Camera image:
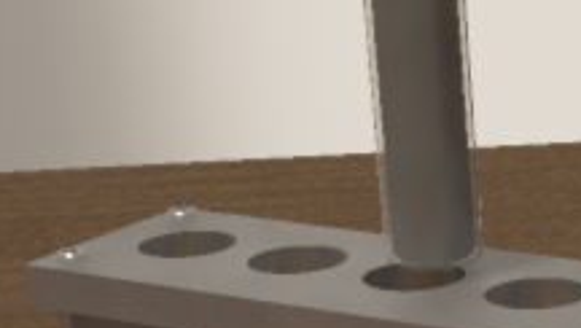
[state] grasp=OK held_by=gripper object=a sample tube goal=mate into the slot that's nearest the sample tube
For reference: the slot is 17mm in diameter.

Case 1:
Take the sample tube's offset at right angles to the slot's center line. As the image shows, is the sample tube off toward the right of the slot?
Yes
